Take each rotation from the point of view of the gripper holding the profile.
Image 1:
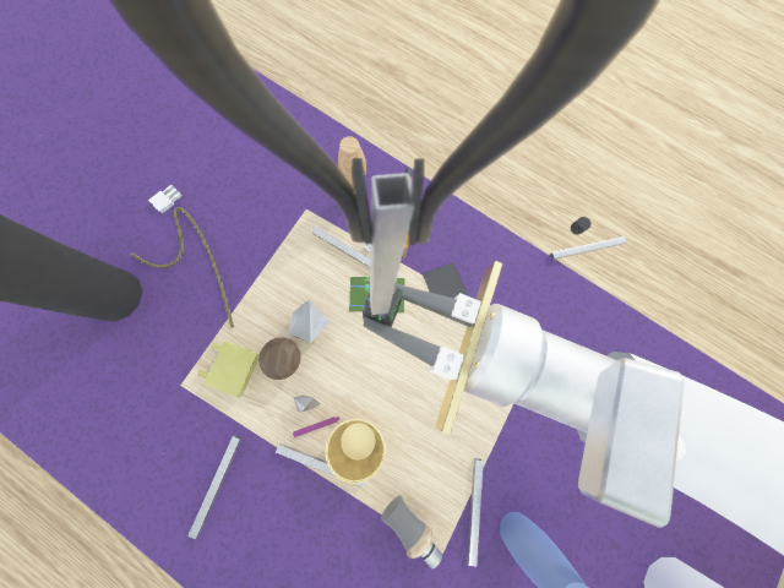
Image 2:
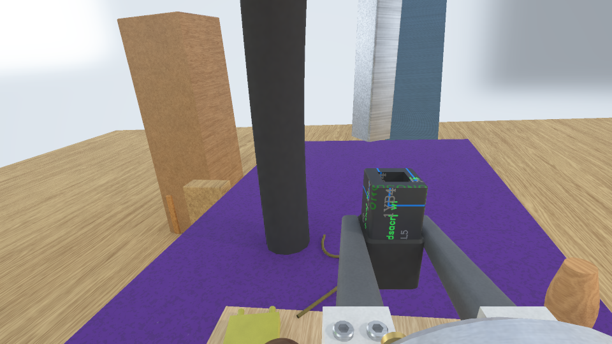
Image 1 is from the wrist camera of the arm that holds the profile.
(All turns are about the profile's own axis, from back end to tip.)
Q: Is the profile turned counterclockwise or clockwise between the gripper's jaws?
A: Counterclockwise
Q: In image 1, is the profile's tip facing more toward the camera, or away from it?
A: Away
